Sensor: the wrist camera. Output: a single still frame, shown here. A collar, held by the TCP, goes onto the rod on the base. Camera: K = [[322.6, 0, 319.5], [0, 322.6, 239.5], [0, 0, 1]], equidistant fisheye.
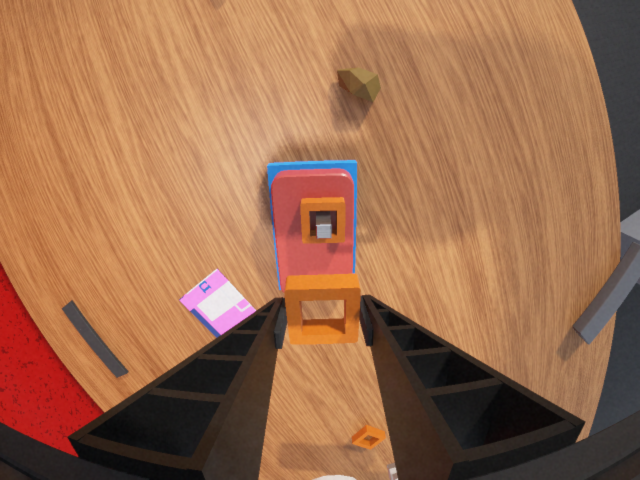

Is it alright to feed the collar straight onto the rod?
Yes. It's lined up and straight, so guide it straight on.
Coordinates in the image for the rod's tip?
(323, 232)
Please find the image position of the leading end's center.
(322, 302)
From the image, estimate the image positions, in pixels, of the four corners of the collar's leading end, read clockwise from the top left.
(286, 275), (357, 272), (355, 326), (291, 328)
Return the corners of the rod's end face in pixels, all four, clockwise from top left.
(316, 226), (330, 225), (330, 237), (317, 238)
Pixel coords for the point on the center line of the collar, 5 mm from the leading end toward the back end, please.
(323, 312)
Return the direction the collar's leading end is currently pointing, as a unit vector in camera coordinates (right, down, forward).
[-0.01, -0.44, 0.90]
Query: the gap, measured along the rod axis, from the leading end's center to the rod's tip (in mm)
55 mm
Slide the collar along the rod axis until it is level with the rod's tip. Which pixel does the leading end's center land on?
(320, 232)
